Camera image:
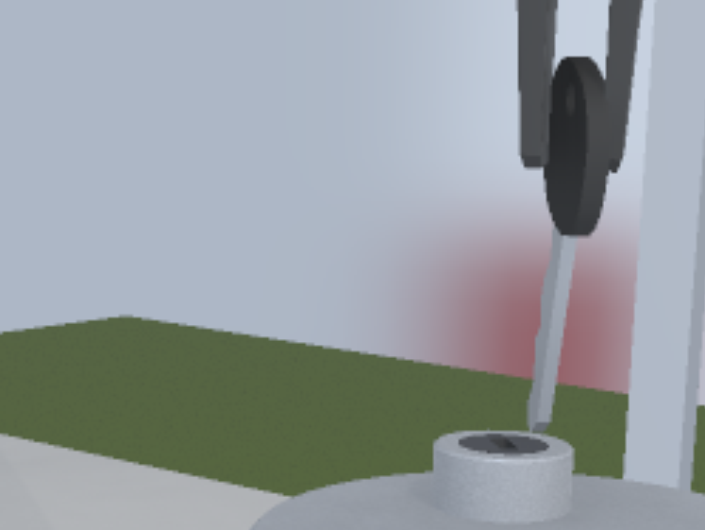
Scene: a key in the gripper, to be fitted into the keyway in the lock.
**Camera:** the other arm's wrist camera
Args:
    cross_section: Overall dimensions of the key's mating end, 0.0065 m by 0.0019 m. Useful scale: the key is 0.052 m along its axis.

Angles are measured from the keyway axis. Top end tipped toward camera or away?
toward

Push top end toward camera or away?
away

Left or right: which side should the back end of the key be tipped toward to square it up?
Left

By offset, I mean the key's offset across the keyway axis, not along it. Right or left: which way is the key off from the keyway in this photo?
It's off to the right.

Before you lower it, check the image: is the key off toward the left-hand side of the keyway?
No

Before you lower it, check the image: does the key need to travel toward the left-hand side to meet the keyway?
Yes
